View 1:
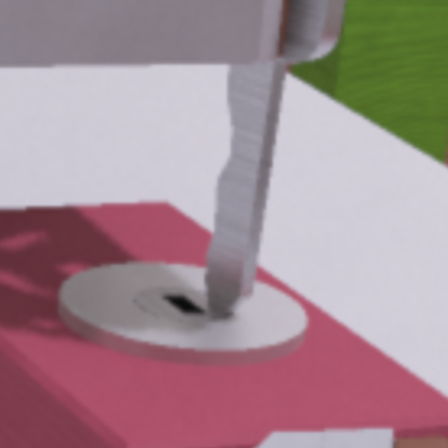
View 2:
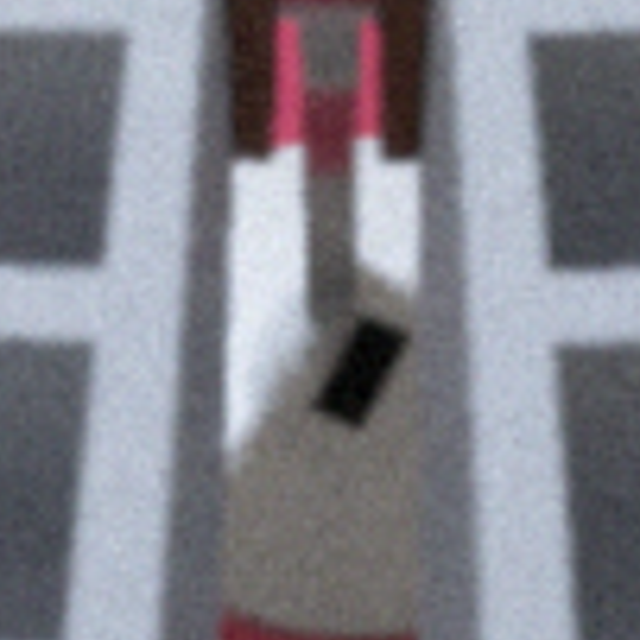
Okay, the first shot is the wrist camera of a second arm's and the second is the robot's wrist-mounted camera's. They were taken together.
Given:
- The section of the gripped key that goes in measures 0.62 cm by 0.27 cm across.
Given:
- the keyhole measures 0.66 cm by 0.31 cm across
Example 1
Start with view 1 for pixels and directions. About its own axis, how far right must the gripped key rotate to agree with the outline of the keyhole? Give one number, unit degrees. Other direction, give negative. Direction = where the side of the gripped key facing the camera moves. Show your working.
Across its tip, its midline runs from (215, 308) to (228, 313)
Matched to the keyhole, that would run from (218, 308) to (225, 314)
So it's rolled about 25° right
Answer: -25
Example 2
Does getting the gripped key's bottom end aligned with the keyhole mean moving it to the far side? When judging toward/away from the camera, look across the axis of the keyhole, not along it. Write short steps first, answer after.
View 1: tip at (222, 311), keyhole at (183, 304)
View 2: tip at (330, 297), keyhole at (361, 371)
Let g be the gap along the axis, d the offset away from view 1's camera, and s the offset to the right in view 1
s ≈ 4.6 mm
In view 1 it looks -0.2 mm out along the axis: 0.94 g + 0.33 d = -0.2
In view 2 it looks -1.8 mm across the axis (right is positive): -0.81 d - 0.59 s = -1.8
Solving: g = 0.2 mm, d = -1.1 mm
Answer: Yes
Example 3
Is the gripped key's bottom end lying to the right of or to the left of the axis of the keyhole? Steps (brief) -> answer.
Tip at (222, 311), keyhole at (183, 304)
Gap along the axis ≈ 0.2 mm
Pushed straight in, it lands at (221, 312)
Its miss has a component of 38.5 px right
Scale that way ≈ 8.41 px/mm
Offset = 38.5 / 8.41 = 4.6 mm
Answer: Right
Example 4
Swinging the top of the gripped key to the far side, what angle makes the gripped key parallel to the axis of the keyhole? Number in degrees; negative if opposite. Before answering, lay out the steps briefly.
If it were straight, the gripped key would be seen about 71° from end-on
It's seen about 70° from end-on
Its top leans 71 - 70 = 1° to the near side, so its tip points to the far side
Answer: 1
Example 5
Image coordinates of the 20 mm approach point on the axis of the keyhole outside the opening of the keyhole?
(202, 144)
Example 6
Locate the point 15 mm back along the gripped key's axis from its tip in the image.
(239, 192)
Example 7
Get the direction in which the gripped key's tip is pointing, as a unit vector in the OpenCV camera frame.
[-0.16, 0.89, 0.42]
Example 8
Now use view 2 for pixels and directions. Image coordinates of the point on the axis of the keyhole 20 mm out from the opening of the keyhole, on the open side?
(368, 163)
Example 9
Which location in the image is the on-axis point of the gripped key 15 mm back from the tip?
(330, 135)
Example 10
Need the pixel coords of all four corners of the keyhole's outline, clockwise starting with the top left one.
(361, 311), (415, 333), (361, 433), (306, 410)
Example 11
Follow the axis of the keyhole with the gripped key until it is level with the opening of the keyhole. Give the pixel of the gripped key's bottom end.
(330, 299)
